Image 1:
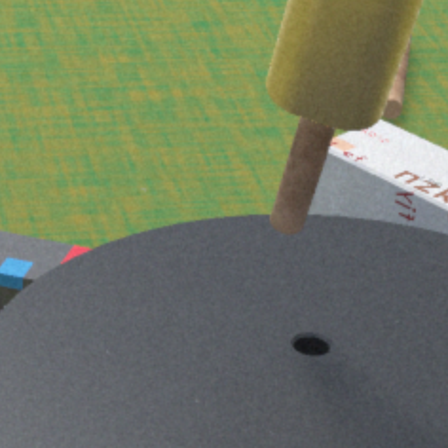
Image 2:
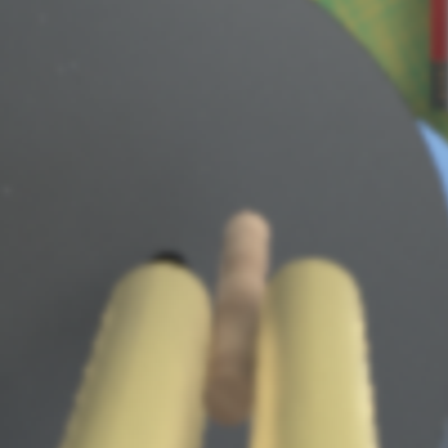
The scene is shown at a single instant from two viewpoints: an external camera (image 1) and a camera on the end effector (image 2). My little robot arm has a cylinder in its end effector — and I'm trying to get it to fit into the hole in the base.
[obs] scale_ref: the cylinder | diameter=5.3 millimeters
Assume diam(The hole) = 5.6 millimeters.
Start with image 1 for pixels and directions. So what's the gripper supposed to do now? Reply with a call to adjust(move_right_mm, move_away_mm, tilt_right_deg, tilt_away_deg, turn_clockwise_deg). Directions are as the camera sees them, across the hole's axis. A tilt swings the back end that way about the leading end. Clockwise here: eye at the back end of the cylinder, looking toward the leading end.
adjust(5.8, -8.0, -8, 19, 0)
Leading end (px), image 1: (287, 221)
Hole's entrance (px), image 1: (311, 344)
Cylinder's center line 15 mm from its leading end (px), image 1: (309, 150)
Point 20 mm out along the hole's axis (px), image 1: (326, 226)
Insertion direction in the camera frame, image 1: [-0.05, 0.78, 0.62]
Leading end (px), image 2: (246, 233)
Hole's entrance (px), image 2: (167, 274)
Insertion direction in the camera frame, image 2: [-0.33, -0.03, 0.94]
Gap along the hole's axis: 16.0 mm
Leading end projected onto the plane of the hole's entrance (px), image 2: (216, 219)
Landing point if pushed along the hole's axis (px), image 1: (277, 312)
